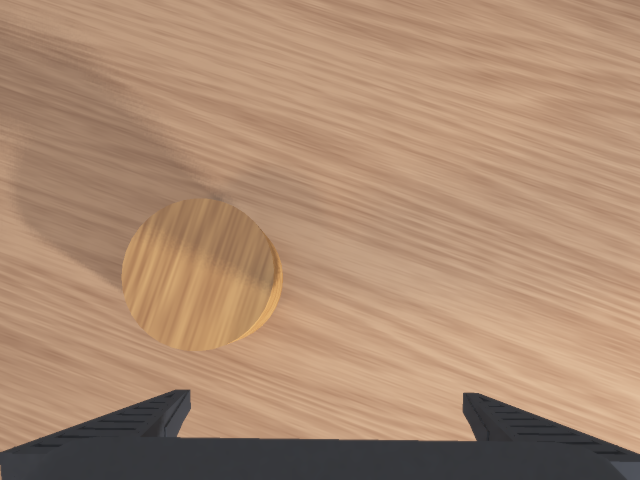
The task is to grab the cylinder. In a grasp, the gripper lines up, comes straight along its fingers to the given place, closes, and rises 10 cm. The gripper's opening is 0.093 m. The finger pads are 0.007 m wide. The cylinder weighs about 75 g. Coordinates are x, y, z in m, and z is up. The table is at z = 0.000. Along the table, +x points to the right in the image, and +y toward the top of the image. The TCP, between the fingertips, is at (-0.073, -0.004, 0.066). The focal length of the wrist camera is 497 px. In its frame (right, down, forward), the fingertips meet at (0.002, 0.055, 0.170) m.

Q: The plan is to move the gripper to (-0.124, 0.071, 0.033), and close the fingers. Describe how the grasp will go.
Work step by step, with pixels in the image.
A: Open fingertips: (98, 204) and (314, 205)
Their height above the table: 0.033 m
Way in: clear.
The fingers overlap it by 0.011 m from their tips.
They meet a corner or a slope.
That's too steep for friction to hold.
Answer: It slips out as the fingers close.
